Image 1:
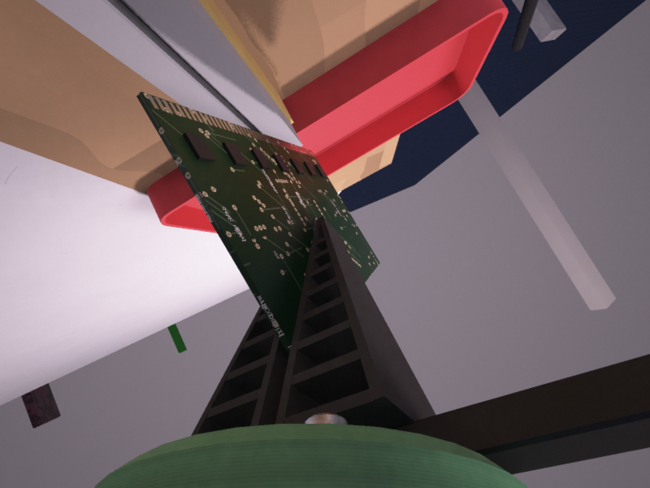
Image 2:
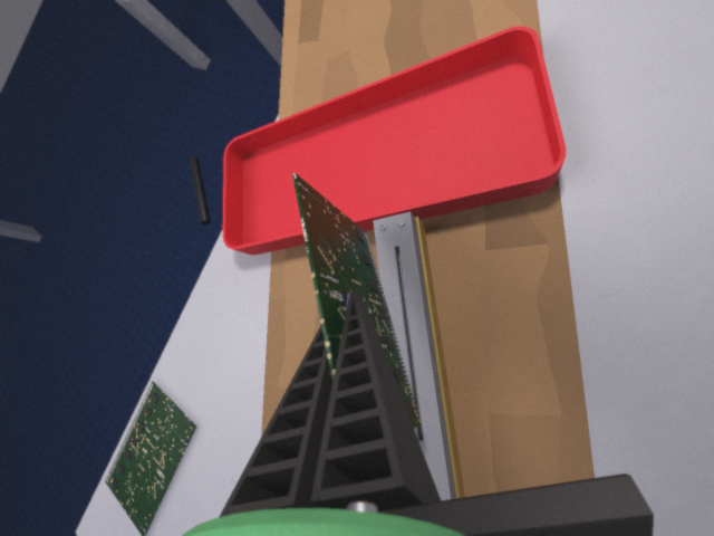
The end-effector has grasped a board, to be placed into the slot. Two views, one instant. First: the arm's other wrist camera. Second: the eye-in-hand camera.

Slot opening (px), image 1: (216, 94)
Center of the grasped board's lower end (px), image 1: (259, 134)
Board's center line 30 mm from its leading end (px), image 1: (302, 205)
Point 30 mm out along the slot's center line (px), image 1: (255, 171)
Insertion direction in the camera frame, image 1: [-0.46, -0.88, 0.12]
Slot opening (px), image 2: (408, 337)
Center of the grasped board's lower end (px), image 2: (389, 317)
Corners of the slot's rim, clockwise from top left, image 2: (395, 251), (398, 250), (422, 436), (418, 436)
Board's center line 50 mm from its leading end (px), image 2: (341, 300)
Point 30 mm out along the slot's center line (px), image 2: (391, 339)
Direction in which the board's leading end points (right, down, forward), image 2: [0.44, 0.25, 0.86]
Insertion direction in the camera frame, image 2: [0.40, 0.17, 0.90]
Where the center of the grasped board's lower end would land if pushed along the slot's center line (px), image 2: (397, 318)
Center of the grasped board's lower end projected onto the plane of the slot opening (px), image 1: (242, 102)
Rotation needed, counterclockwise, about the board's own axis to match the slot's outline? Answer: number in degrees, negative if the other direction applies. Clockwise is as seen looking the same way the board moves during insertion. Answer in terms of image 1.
-11.5
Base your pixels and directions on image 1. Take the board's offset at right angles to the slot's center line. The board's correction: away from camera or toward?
Toward the camera.
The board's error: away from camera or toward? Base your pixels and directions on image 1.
Away from the camera.
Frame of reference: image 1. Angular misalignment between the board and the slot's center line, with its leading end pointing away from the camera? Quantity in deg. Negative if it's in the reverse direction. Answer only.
-4.8
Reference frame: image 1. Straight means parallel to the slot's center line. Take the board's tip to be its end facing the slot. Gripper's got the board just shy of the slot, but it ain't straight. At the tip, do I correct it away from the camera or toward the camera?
Away
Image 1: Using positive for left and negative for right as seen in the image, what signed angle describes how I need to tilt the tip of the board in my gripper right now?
-3.5°
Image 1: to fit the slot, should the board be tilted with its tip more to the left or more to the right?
right
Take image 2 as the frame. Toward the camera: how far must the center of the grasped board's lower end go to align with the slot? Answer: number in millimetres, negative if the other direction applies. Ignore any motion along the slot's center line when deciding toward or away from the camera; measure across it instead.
+6.0
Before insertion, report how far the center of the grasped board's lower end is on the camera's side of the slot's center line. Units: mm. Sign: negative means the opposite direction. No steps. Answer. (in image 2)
-6.0
